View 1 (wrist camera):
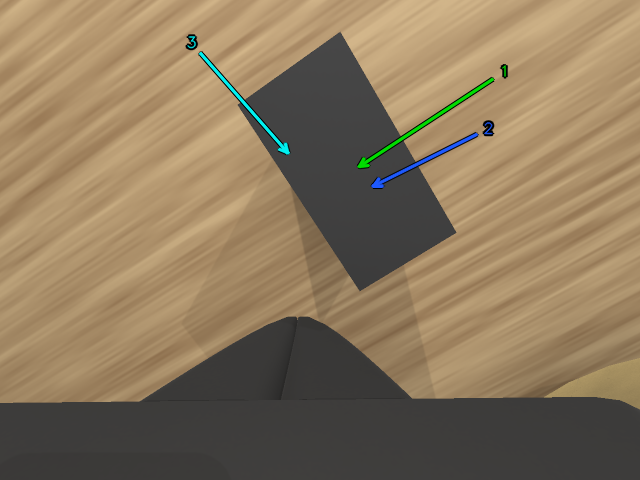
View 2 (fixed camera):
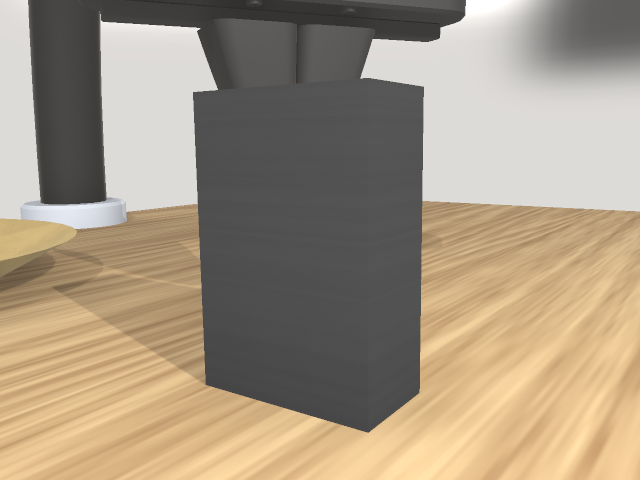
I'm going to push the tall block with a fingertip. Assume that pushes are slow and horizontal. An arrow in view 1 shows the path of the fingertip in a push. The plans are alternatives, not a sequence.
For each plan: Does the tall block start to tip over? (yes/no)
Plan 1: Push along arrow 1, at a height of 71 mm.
yes
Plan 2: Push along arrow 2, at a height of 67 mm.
yes
